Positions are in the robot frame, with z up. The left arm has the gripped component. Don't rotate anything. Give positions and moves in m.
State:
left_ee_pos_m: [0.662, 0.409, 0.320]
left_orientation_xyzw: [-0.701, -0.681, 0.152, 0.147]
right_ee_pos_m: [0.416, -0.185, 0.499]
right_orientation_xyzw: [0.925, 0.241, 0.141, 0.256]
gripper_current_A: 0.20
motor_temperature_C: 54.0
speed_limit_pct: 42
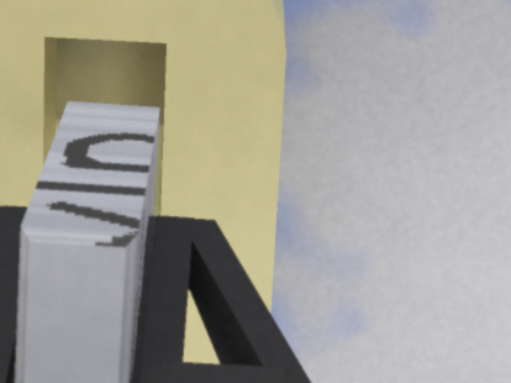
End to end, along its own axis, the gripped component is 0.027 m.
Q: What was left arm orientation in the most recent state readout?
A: [-0.701, -0.681, 0.152, 0.147]
